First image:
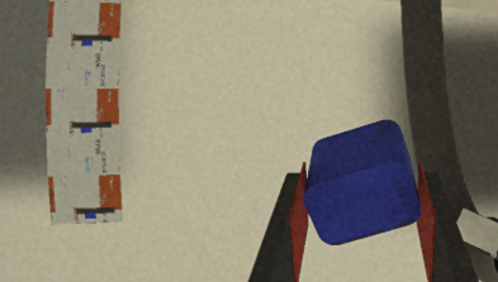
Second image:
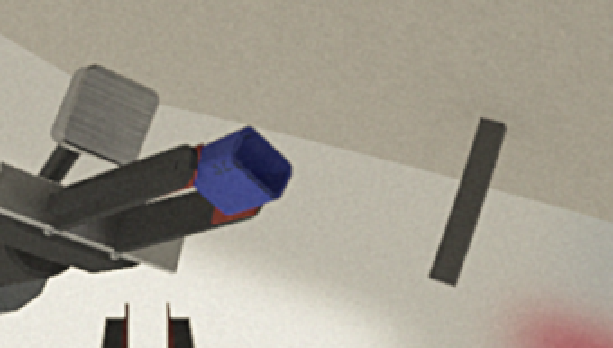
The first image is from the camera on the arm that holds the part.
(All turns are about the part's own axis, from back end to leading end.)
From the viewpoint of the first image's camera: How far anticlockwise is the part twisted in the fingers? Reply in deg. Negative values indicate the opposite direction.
+18
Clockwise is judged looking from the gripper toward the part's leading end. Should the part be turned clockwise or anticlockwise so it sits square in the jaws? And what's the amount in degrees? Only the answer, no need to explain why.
18 deg clockwise
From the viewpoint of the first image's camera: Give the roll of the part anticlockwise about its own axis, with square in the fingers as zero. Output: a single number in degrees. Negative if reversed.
+18
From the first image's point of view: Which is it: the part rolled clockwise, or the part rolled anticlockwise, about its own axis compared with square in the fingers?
Anticlockwise
